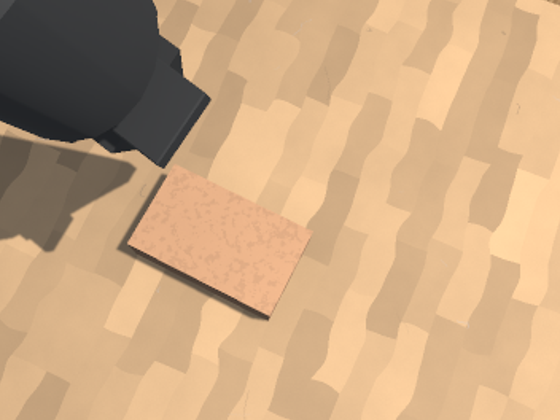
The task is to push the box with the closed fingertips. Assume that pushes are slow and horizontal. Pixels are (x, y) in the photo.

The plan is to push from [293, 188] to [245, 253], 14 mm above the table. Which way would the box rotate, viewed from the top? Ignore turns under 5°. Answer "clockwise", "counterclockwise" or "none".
clockwise
